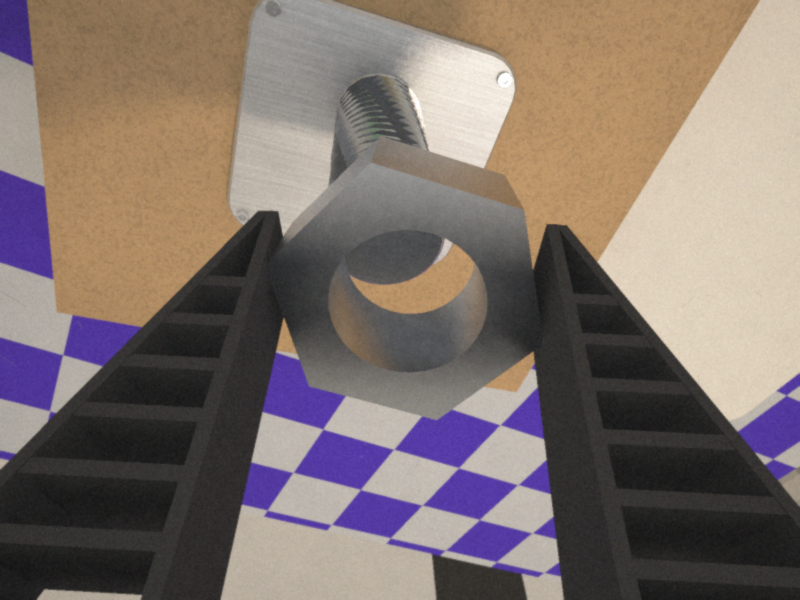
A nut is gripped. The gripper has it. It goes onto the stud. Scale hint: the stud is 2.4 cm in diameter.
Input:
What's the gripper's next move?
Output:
Swing the nut's back end 4° to the right and 13° away from the viewer, pivoting on its leading end. Move the nut 4.3 mm to the left and 1.0 mm toward the viewer. Then guide it straight on.
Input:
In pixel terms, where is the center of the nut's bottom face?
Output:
(410, 255)
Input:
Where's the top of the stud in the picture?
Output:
(385, 238)
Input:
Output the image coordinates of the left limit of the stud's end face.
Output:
(329, 243)
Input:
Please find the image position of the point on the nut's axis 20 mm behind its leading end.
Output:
(407, 304)
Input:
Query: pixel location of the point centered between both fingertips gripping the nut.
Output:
(410, 254)
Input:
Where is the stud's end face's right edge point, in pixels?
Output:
(442, 233)
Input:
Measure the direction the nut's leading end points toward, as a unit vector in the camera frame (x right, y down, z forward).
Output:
[0.03, -0.44, 0.90]
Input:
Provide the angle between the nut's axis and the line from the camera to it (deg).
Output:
22°
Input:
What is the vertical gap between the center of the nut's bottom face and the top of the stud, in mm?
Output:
5.1 mm
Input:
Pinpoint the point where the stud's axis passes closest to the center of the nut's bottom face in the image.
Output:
(386, 253)
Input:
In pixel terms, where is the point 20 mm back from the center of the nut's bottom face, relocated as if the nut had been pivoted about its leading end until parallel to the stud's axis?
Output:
(418, 327)
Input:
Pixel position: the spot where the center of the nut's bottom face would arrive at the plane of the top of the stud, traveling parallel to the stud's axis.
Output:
(408, 241)
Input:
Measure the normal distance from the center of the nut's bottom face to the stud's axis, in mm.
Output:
4.4 mm
